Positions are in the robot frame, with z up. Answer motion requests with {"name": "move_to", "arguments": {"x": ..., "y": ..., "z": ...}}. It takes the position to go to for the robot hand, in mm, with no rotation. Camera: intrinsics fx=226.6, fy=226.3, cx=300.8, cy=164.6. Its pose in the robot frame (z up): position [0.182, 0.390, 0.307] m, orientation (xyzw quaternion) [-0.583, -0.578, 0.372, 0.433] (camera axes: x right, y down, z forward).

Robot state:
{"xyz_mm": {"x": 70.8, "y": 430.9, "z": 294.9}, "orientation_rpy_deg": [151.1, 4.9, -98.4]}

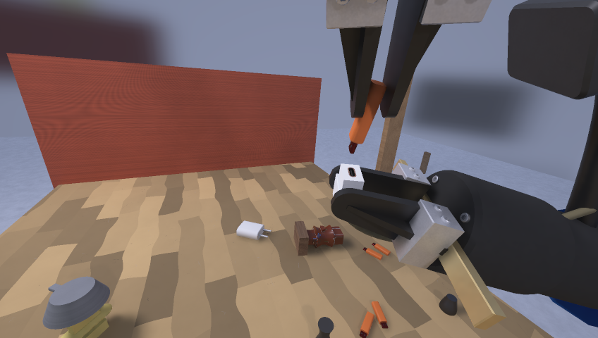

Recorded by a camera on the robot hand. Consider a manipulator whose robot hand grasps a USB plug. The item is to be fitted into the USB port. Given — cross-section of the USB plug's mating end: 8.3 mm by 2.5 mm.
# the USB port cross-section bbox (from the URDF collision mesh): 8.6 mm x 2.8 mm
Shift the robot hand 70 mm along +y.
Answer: {"name": "move_to", "arguments": {"x": 70.8, "y": 500.9, "z": 294.9}}

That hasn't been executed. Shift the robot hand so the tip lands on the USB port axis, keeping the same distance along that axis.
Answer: {"name": "move_to", "arguments": {"x": 75.4, "y": 432.3, "z": 294.0}}
